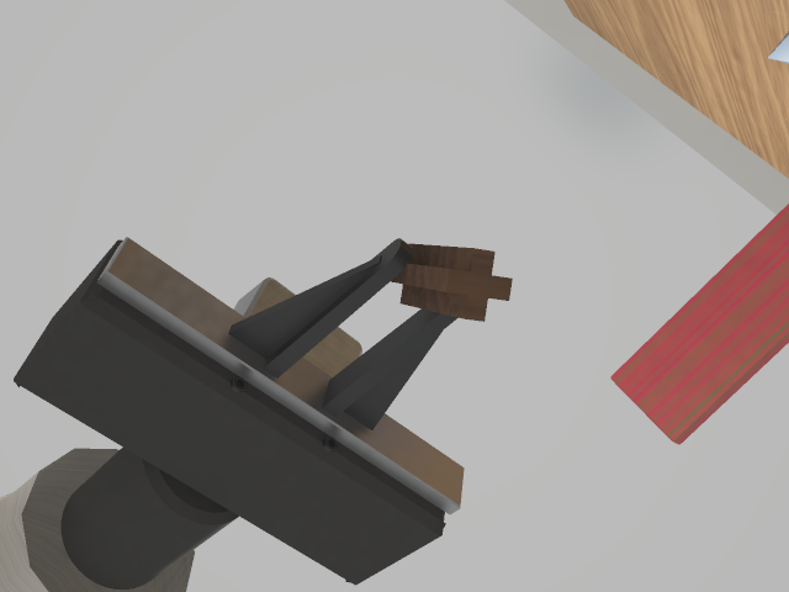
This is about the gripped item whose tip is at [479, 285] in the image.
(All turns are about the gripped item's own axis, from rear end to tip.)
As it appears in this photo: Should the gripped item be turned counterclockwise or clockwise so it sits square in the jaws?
clockwise
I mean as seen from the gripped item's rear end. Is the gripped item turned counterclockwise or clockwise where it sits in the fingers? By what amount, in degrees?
27° clockwise
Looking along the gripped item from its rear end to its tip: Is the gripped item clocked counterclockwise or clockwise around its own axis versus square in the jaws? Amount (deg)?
27° clockwise
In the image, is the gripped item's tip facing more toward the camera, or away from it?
toward
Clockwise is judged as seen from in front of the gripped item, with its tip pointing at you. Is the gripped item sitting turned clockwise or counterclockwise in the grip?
counterclockwise
